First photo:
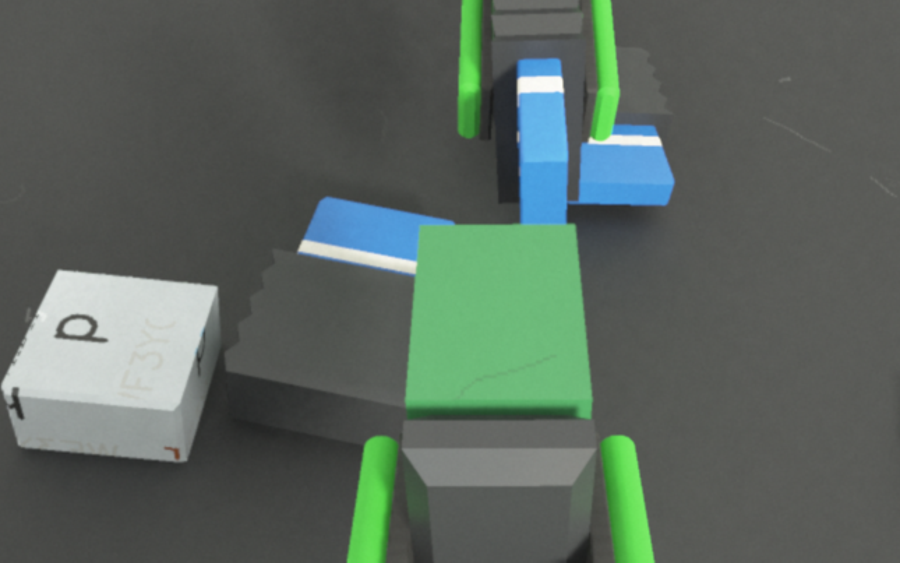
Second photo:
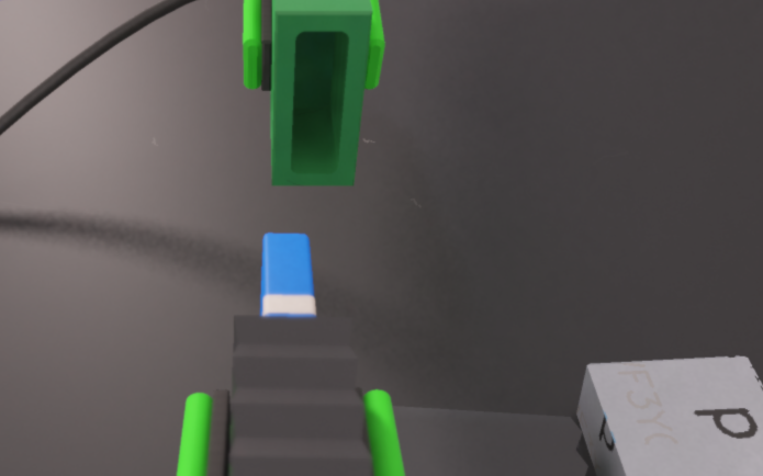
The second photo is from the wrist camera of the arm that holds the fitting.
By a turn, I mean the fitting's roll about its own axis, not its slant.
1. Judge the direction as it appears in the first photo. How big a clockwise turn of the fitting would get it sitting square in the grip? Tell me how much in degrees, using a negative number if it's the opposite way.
3.8
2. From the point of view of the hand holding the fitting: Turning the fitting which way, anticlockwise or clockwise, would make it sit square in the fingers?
Anticlockwise
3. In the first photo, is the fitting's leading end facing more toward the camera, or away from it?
Toward
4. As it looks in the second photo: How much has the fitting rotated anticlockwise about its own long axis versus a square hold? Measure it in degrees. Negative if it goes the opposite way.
-3.8
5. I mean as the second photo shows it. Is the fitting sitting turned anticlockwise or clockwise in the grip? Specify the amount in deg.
Clockwise, 3.8 deg
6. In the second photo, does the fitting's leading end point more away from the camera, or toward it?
Away
